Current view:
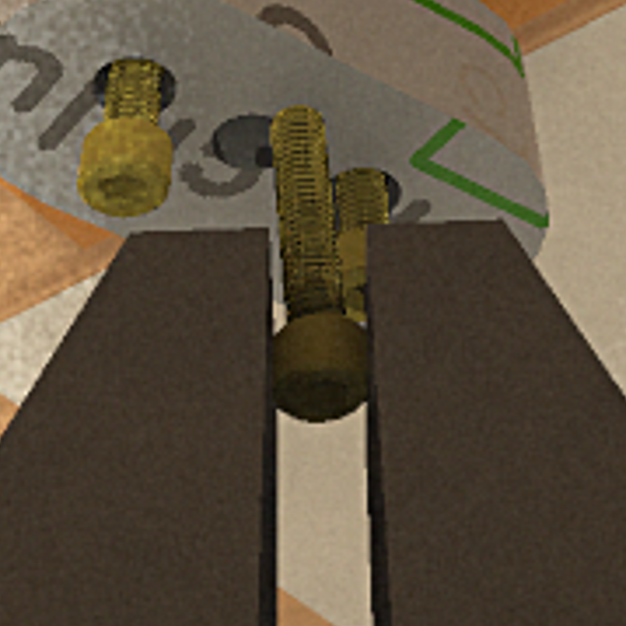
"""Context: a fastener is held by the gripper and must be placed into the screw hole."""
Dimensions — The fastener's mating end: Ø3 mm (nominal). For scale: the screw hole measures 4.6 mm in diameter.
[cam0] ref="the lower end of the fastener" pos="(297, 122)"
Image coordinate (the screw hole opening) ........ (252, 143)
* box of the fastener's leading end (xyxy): [269, 103, 324, 141]
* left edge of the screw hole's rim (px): (210, 143)
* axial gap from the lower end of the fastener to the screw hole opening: 0.0004 m
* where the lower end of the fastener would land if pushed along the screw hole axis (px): (297, 116)

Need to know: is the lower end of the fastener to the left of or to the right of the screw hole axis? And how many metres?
0.0025 m right

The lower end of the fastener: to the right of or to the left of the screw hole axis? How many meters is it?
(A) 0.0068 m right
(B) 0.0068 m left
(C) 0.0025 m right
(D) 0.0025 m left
C

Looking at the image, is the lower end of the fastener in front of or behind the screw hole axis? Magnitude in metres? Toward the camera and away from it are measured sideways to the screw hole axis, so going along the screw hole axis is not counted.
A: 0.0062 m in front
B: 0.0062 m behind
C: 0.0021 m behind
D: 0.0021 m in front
D

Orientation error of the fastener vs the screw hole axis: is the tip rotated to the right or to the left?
left
